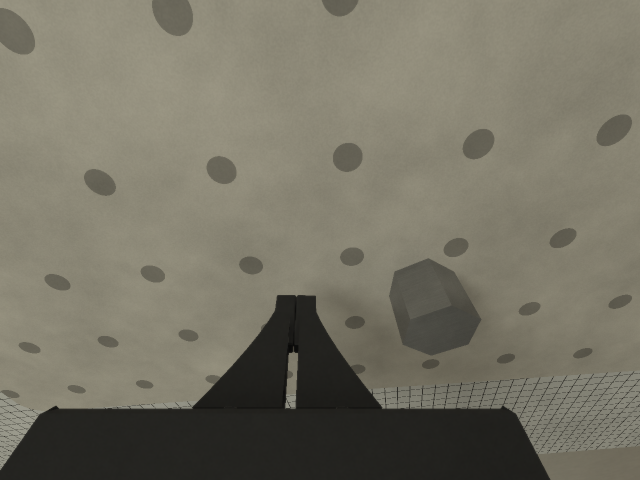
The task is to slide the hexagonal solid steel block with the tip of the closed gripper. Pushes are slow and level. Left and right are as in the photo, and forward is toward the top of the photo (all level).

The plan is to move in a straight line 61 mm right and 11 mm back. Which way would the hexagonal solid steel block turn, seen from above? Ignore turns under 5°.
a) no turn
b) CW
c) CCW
a

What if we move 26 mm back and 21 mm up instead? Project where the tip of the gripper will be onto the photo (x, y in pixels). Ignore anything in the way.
(297, 364)

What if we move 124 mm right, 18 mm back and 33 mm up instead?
(560, 375)

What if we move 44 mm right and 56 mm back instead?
(371, 359)

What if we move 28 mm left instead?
(241, 300)

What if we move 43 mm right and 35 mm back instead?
(372, 339)
